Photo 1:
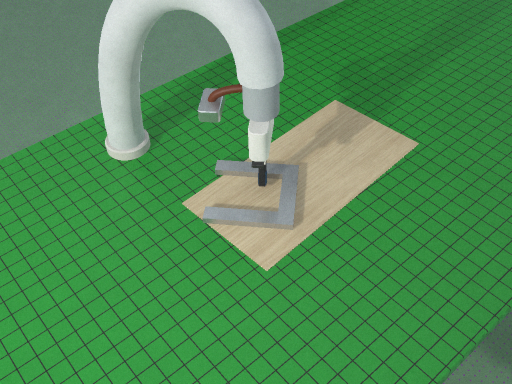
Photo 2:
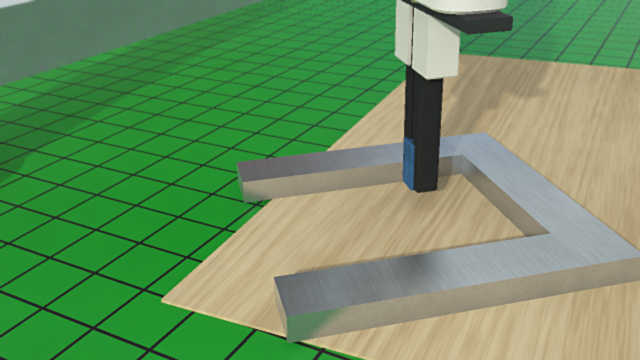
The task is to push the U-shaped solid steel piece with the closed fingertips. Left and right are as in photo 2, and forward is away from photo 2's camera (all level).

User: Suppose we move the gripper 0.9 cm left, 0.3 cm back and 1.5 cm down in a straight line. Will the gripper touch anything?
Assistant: Yes
